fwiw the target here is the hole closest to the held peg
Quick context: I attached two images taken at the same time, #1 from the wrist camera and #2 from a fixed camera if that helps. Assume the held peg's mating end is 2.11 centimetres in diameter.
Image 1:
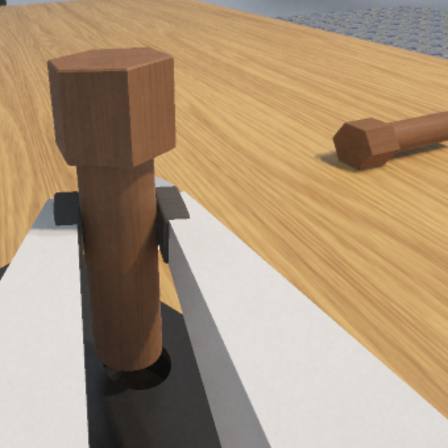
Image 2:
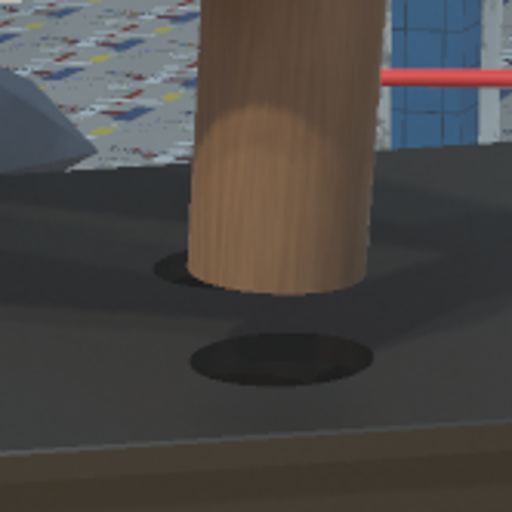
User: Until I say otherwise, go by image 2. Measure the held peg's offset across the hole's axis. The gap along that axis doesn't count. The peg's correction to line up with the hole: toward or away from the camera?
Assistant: Toward
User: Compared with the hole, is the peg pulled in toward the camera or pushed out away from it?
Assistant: Pushed out
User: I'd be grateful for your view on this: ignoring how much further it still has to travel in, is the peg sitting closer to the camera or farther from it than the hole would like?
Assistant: farther
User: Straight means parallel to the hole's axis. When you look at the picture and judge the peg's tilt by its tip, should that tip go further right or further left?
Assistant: The tip should go further right.
